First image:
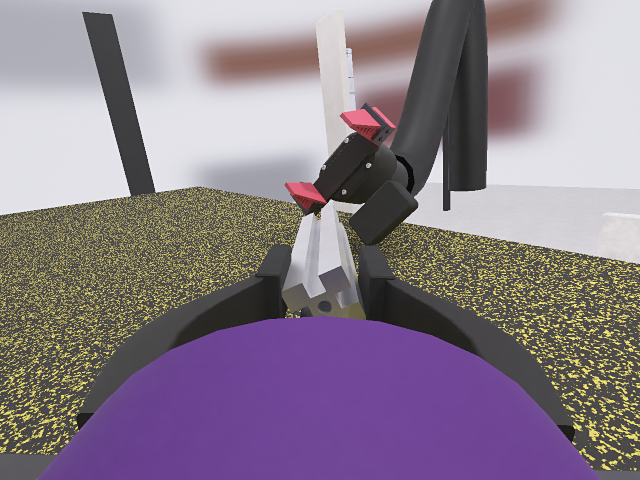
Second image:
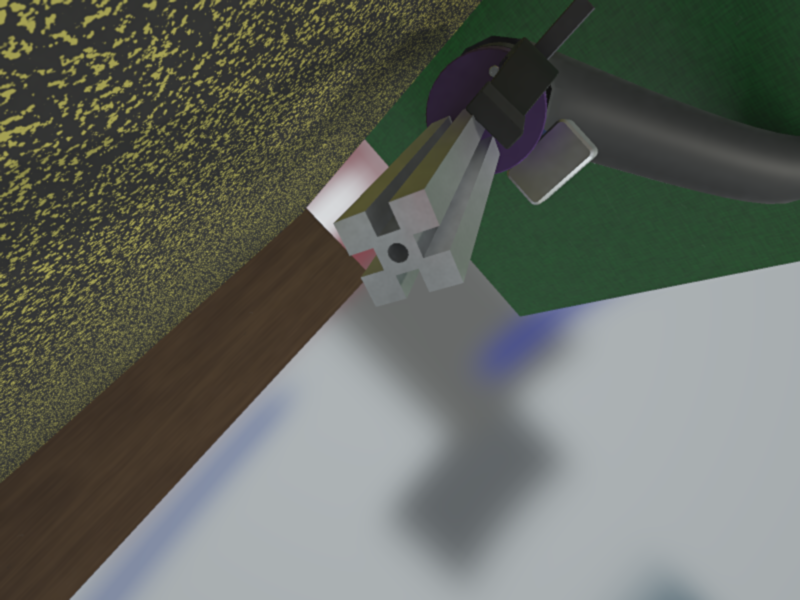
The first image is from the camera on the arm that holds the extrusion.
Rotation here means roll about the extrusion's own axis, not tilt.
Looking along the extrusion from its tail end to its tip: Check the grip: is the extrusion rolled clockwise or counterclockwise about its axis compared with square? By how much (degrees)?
26° counterclockwise
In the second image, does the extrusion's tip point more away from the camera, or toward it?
toward
